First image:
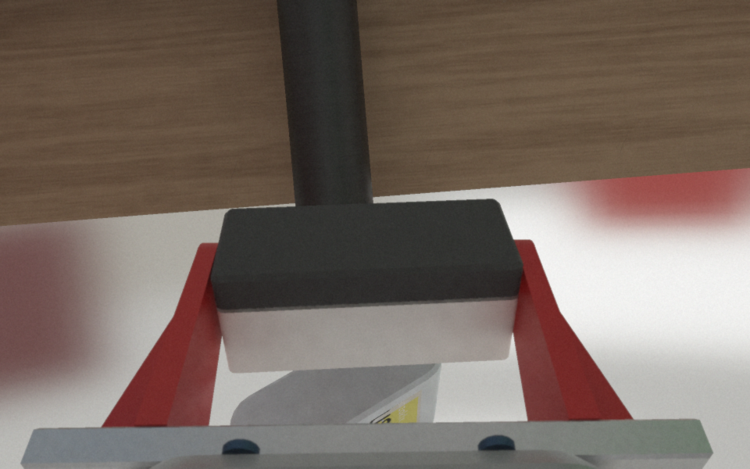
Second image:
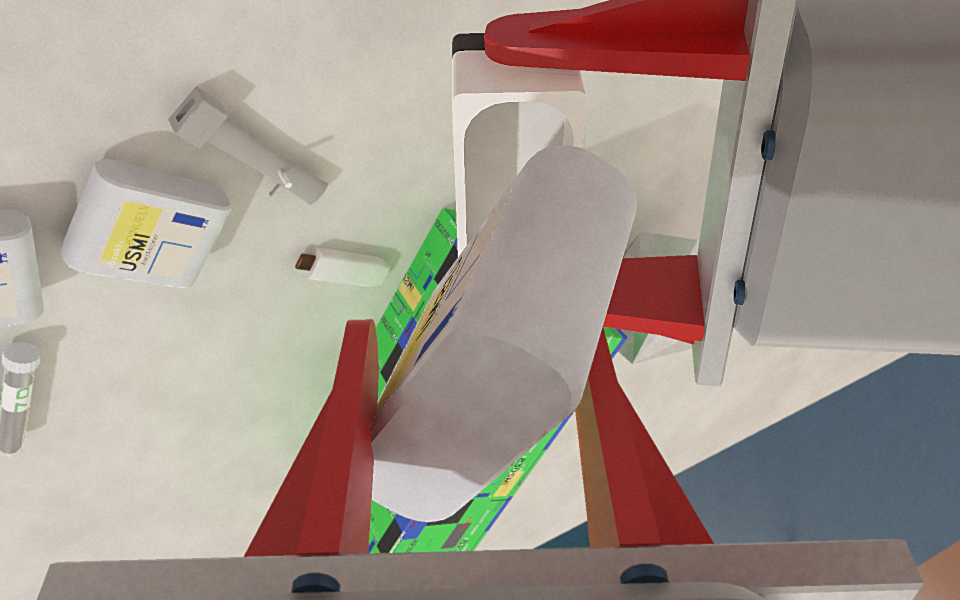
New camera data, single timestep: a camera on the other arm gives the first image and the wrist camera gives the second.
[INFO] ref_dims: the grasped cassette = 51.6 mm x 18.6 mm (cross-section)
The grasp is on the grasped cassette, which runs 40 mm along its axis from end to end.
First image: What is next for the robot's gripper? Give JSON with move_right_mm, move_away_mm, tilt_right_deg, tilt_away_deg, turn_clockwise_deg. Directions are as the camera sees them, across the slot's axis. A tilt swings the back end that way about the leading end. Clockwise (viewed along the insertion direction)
{"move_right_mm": 6.8, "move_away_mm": 0.2, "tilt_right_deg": -2, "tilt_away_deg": -19, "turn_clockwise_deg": -28}

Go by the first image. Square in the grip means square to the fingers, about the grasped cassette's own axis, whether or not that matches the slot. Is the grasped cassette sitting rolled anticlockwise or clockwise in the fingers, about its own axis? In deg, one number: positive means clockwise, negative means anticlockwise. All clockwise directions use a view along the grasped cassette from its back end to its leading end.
28

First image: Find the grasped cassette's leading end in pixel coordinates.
[338, 385]

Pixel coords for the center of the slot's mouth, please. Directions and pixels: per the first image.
[367, 326]

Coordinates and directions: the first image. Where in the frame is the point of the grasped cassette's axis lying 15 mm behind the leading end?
[343, 409]

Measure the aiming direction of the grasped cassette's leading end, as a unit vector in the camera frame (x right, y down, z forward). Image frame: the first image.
[-0.03, -0.57, -0.82]

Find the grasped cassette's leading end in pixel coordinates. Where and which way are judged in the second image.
[524, 256]

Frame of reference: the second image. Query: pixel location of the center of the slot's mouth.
[516, 224]

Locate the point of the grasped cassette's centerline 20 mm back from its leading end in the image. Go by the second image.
[490, 339]

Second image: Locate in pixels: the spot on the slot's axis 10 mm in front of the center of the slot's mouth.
[519, 258]

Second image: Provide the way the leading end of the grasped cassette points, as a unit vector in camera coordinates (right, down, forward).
[0.30, -0.67, 0.68]

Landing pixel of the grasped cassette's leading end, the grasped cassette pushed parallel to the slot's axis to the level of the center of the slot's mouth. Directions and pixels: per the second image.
[518, 195]

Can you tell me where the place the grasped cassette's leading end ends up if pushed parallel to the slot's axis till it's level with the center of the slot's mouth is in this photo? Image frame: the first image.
[335, 328]

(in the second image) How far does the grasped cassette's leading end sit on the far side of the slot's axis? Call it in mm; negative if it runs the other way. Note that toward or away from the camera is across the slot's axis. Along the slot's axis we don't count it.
-7

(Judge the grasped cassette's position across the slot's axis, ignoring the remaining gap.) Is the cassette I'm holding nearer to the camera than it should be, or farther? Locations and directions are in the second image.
It's nearer than it should be.
